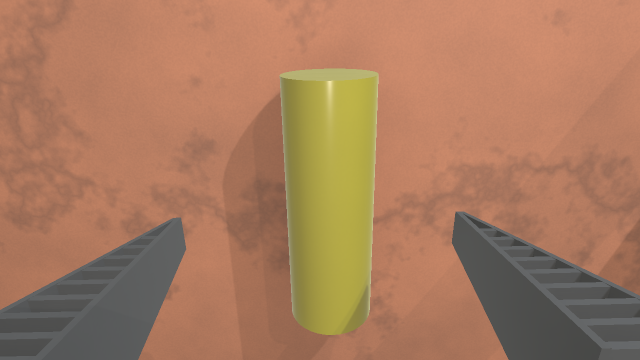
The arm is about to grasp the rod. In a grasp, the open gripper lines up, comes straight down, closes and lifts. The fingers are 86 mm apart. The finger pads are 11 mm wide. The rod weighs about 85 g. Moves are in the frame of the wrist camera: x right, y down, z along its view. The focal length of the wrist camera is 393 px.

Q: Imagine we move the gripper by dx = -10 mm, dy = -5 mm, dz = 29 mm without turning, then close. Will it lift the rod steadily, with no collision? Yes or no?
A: Yes

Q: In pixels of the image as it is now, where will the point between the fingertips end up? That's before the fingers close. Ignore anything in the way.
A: (293, 208)

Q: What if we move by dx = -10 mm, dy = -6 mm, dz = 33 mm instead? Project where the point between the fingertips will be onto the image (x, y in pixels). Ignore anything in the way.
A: (295, 205)

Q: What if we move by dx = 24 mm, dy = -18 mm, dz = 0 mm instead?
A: (395, 175)

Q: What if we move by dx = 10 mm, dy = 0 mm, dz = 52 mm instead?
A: (341, 215)

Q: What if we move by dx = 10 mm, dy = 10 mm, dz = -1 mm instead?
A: (351, 263)

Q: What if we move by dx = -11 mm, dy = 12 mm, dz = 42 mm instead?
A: (293, 246)
